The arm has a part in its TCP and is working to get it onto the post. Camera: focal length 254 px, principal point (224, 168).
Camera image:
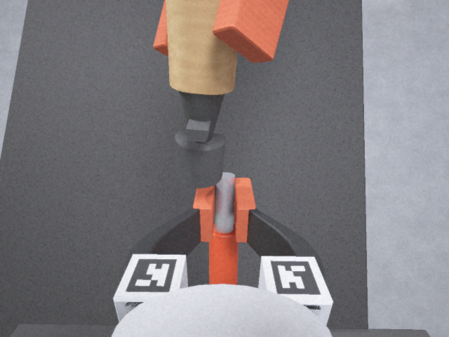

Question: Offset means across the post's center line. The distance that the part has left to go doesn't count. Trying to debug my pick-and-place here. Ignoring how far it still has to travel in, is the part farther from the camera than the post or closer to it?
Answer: Closer
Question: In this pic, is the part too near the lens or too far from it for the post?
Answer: Too near
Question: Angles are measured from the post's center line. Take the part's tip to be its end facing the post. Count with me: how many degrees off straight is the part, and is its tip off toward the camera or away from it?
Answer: 20 degrees, away from the camera.
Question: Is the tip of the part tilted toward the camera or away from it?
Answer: away
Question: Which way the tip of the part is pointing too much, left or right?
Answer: It points too much to the left.
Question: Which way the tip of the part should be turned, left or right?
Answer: It should be turned to the right.
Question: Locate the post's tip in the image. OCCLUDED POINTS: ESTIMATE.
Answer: (224, 175)
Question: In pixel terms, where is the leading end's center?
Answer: (199, 174)
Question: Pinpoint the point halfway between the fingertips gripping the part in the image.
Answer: (207, 54)
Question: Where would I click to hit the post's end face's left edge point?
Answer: (214, 175)
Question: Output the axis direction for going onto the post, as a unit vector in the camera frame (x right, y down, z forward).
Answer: [-0.01, 0.96, 0.28]
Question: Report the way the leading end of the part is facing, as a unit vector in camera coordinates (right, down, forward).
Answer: [-0.08, 0.81, 0.58]
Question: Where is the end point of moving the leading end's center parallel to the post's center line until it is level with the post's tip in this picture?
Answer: (199, 185)
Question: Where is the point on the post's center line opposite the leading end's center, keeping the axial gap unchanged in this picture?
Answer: (224, 164)
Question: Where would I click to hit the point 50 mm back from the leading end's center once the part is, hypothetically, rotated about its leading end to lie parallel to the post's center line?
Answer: (197, 60)
